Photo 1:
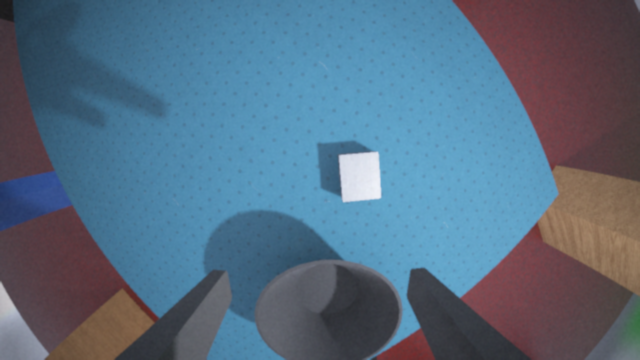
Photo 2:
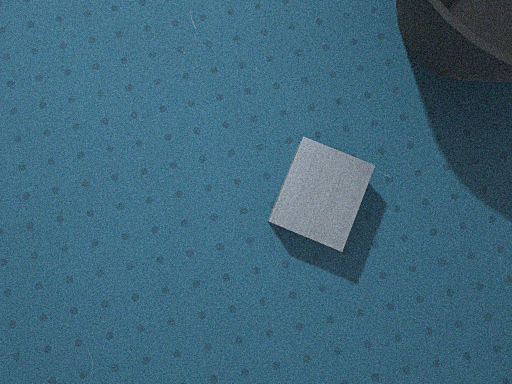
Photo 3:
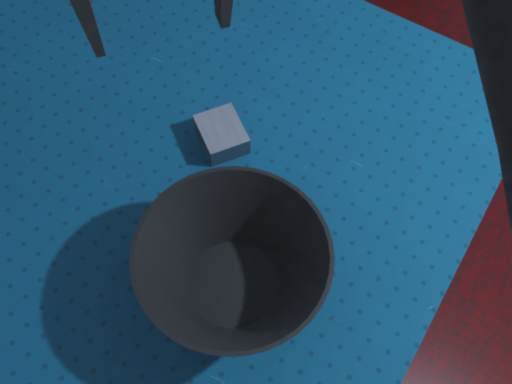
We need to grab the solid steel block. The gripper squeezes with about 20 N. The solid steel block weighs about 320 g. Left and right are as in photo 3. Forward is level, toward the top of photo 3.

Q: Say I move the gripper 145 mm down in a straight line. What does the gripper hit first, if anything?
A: Nothing
